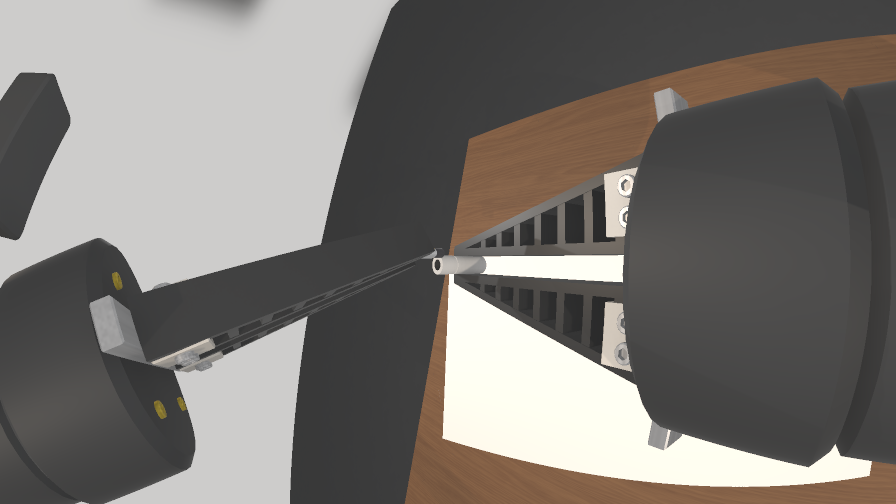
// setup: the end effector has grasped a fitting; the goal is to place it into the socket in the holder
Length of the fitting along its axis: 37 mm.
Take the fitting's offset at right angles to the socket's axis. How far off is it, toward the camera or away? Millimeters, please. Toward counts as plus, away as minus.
+3.4 mm

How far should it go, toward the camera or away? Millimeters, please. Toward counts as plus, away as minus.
-3.4 mm

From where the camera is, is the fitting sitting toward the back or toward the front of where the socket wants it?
front

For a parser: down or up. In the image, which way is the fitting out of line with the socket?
up

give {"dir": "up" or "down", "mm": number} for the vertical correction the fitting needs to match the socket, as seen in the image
{"dir": "down", "mm": 5.2}

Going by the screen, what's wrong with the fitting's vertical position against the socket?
It's high
